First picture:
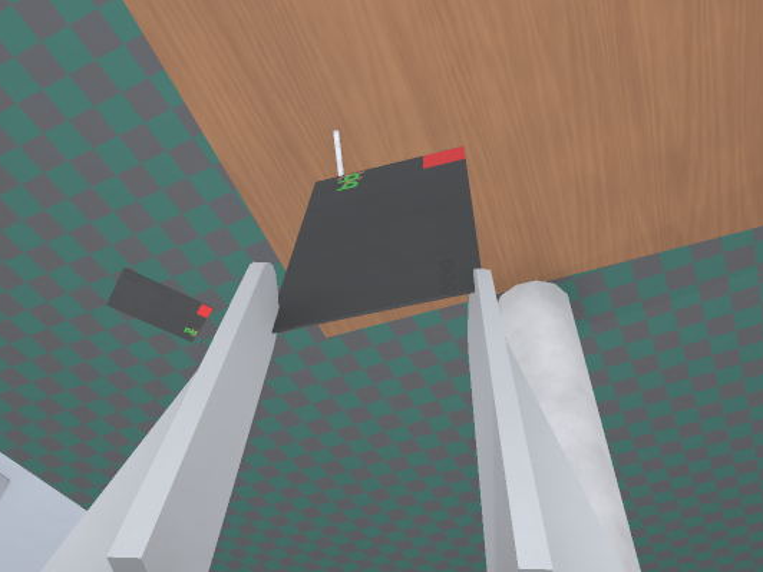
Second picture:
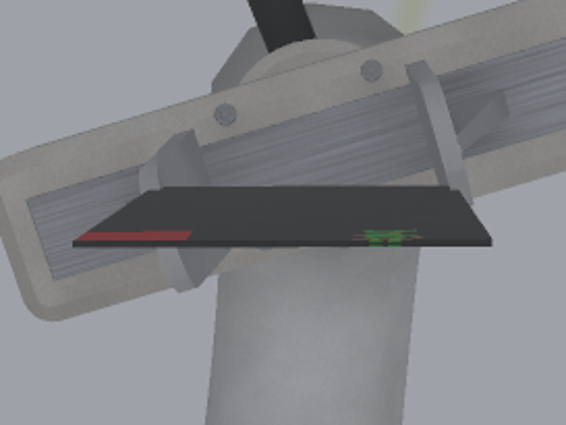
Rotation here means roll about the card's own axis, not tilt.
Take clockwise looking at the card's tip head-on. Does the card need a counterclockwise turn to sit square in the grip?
Yes
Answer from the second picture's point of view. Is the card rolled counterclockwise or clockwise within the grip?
Clockwise
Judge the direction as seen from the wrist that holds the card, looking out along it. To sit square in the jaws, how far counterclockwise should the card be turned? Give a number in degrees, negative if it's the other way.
-16
